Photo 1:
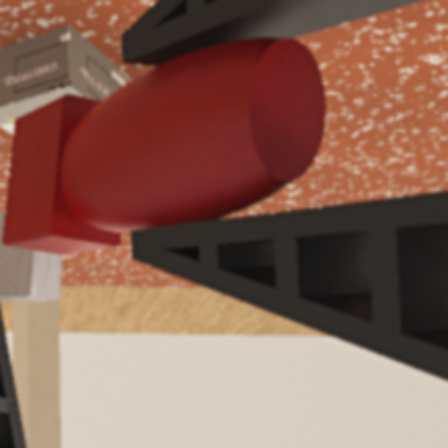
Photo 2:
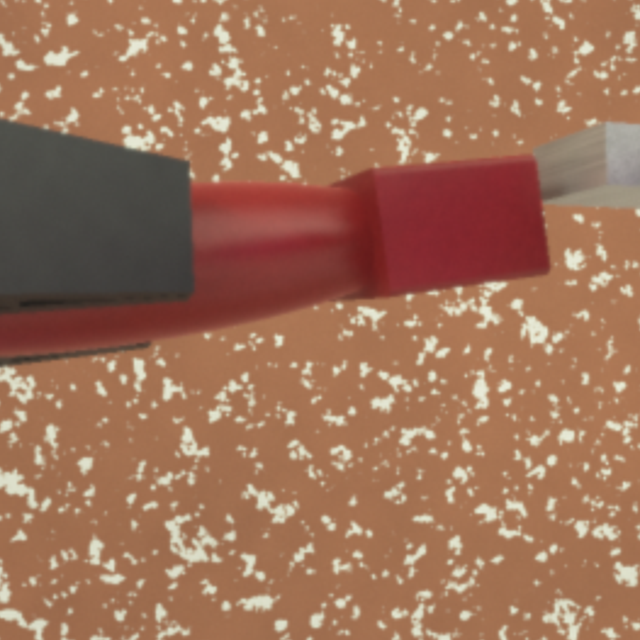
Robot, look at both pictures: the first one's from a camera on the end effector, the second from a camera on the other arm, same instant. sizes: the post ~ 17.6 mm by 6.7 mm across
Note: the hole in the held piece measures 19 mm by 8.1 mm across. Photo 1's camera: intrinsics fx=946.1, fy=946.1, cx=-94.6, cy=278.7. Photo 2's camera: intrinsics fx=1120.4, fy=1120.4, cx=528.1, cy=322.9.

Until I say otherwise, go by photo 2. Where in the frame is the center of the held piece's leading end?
[499, 222]

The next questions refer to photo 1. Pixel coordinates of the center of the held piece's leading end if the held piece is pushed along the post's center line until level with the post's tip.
[30, 188]

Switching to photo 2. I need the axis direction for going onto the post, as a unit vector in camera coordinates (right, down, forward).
[0.90, -0.01, 0.44]

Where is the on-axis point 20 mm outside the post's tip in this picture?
[399, 154]

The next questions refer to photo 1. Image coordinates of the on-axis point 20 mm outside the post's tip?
[116, 246]

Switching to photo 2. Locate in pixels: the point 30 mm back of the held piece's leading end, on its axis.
[252, 251]

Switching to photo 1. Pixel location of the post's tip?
[48, 253]

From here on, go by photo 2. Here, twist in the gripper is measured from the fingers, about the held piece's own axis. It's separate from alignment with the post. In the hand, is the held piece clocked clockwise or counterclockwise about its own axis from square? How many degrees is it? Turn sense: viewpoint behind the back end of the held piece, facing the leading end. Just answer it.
Clockwise, 10.1 degrees

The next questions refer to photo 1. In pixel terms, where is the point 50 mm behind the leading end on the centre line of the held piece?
[206, 134]

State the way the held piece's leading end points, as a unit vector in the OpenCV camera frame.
[-0.33, 0.05, 0.94]

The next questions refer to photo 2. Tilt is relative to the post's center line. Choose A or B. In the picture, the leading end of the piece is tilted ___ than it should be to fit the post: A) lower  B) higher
B

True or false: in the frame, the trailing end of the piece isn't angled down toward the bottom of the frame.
False

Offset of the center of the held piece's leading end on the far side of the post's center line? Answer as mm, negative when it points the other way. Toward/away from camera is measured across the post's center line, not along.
11

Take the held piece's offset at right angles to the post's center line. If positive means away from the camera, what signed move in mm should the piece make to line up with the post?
-11 mm

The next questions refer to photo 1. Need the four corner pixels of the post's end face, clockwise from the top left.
[38, 205], [66, 211], [58, 300], [30, 296]

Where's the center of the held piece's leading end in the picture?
[40, 186]

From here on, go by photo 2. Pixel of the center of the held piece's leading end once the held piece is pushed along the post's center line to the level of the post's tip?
[522, 223]

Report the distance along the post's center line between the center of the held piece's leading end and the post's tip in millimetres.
3 mm

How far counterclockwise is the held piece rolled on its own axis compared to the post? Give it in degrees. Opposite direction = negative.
-1.1

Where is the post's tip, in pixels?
[567, 165]
